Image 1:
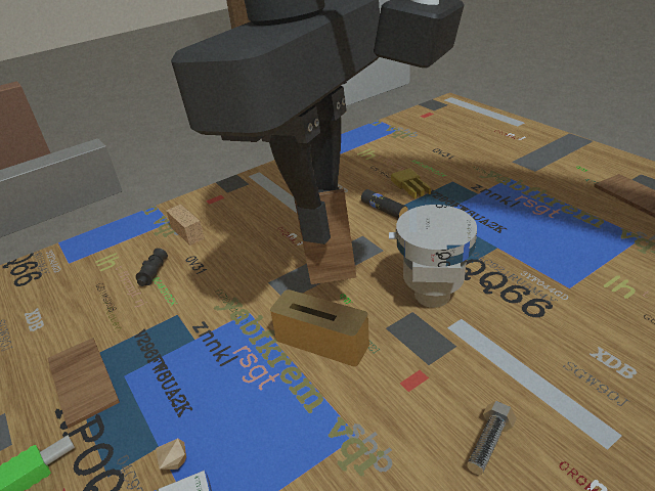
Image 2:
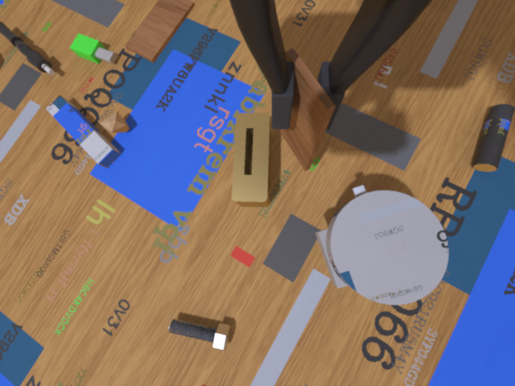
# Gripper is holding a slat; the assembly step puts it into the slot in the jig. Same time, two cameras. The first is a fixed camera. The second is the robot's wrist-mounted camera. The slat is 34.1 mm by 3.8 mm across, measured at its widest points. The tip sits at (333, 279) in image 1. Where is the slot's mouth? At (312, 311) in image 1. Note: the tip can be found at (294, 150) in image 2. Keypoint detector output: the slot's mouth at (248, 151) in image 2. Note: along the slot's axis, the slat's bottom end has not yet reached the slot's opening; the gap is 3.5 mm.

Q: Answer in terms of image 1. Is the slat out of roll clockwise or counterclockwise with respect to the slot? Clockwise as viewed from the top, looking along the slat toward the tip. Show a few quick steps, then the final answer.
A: Across its tip, its midline runs from (311, 283) to (356, 276)
Matched to the slot, that would run from (313, 276) to (354, 283)
So it's rolled about 30° counterclockwise
Final answer: Counterclockwise

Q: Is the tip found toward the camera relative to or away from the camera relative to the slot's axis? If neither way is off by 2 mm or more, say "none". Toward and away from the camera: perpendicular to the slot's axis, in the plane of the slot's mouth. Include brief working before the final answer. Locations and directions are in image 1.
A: Image 1: tip at (333, 279), slot at (312, 311)
Image 2: tip at (294, 150), slot at (248, 151)
Let g be the gap along the axis, d the offset away from image 1's camera, and s the offset to the right in image 1
s ≈ 17.8 mm
In image 1 it looks 21.3 mm out along the axis: 0.72 g + 0.69 d - 0.02 s = 21.3
In image 2 it looks 30.0 mm across the axis (right is positive): 0.99 d + 0.14 s = 30.0
Solving: g = 3.4 mm, d = 27.8 mm
Final answer: Away

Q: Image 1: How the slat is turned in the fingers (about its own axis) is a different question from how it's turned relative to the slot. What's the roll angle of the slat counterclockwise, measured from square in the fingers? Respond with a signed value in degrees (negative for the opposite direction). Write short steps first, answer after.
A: Across its tip, its midline runs from (311, 283) to (356, 276)
Square in the fingers, that would run from (313, 276) to (354, 283)
So it's rolled about 30° counterclockwise
Final answer: 30

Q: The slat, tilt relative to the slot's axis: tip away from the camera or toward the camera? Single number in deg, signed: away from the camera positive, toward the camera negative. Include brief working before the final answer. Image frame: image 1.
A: If it were straight, the slat would be seen about 50° from end-on
It's seen about 55° from end-on
Its top leans 55 - 50 = 5° away from the camera, so its tip points toward the camera
Final answer: -5
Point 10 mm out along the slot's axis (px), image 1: (311, 301)
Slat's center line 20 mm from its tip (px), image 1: (329, 257)
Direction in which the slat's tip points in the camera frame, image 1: [0.15, 0.84, 0.52]
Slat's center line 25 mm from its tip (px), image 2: (298, 132)
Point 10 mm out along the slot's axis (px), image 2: (246, 146)
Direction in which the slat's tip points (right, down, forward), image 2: [0.06, 0.27, 0.96]
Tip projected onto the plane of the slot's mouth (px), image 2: (294, 152)
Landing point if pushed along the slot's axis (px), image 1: (334, 283)

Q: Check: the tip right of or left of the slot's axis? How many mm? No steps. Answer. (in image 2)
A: 32.4 mm right
